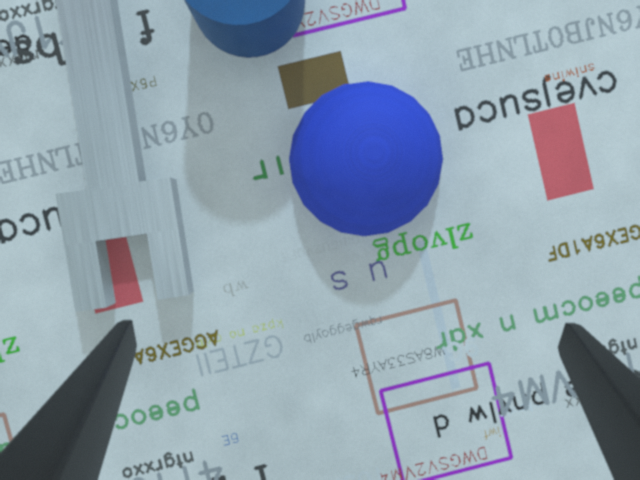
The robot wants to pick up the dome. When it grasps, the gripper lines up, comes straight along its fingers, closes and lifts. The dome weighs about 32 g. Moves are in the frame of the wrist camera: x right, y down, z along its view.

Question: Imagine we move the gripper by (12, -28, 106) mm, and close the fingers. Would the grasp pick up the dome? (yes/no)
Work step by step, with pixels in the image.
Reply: Open fingertips: (254, 215) and (481, 218)
Their height above the table: 5 mm
Way in: clear.
The fingers overlap it by 12 mm from their tips.
They meet a corner or a slope.
That's too steep for friction to hold.
Answer: no
